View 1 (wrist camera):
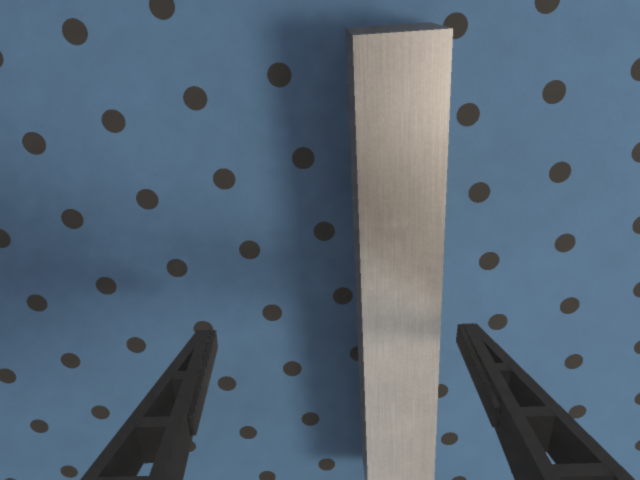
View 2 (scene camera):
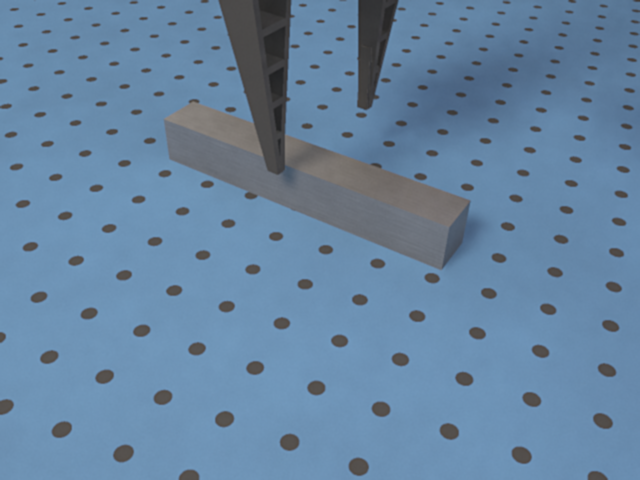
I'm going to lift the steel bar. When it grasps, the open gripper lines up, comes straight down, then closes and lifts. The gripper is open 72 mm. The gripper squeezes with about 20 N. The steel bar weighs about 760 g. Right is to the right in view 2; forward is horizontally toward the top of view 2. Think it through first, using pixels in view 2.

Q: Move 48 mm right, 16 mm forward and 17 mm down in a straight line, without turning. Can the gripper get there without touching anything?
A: Path of the gripper's tip: [323, 136] to [410, 149]
Height above the table: 26 mm to 9 mm
After 7 mm, a finger hits the steel bar at [288, 165].
Answer: No.
